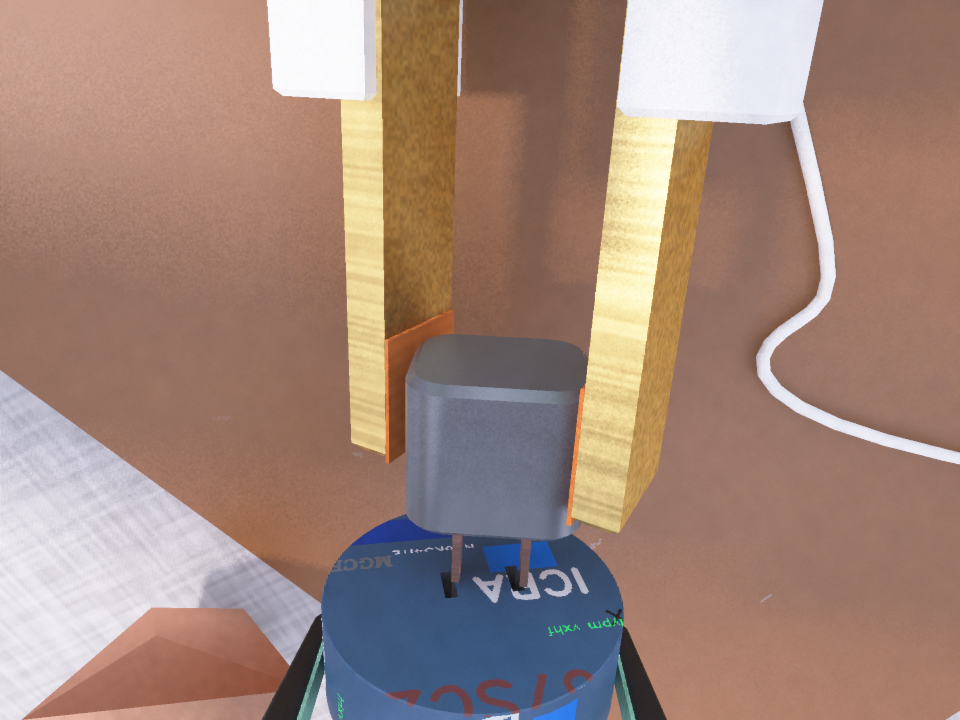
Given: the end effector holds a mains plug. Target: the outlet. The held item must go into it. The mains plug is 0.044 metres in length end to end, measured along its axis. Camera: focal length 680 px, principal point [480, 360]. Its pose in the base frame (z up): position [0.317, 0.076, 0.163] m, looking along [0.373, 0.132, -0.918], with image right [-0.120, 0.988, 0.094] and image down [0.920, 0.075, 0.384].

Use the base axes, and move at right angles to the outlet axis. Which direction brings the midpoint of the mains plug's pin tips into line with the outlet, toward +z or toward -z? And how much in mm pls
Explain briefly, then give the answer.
Move to the right ≈ -1.4 mm, along [-0.08, 0.99, 0.14]
Move away from the viewer ≈ -0.8 mm, along [0.00, 0.14, -0.99]
z: -1.4 × 0.14 + -0.8 × -0.99 = 0.6 mm
=> +z, 0.6 mm

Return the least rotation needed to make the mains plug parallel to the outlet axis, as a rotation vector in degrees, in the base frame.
[0, 0, 0]

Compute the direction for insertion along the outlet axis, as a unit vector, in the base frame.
[1.00, 0.08, 0.01]

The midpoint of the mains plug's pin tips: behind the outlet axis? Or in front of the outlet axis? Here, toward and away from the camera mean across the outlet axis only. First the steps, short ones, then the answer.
Tip at [489, 574], outlet at [482, 581]
Gap along the axis ≈ 1.0 mm
Pushed straight in, it lands at [489, 578]
Its miss has a component of 2.7 px away from the viewer
Scale that way ≈ 3.52 px/mm
Offset = 2.7 / 3.52 = 0.8 mm
=> behind

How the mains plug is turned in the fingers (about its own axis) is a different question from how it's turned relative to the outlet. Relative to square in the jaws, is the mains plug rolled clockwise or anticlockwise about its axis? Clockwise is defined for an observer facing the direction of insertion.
anticlockwise

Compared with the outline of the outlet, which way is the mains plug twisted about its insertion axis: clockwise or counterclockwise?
It's twisted clockwise.

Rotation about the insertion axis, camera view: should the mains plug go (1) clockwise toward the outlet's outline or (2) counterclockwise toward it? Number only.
2

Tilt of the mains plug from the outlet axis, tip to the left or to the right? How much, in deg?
0 deg

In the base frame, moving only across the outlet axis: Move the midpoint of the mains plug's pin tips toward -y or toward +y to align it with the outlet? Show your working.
Move to the right ≈ -1.4 mm, along [-0.08, 0.99, 0.14]
Move away from the viewer ≈ -0.8 mm, along [0.00, 0.14, -0.99]
y: -1.4 × 0.99 + -0.8 × 0.14 = -1.5 mm
=> -y
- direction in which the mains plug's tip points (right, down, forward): [-0.04, 0.93, 0.37]
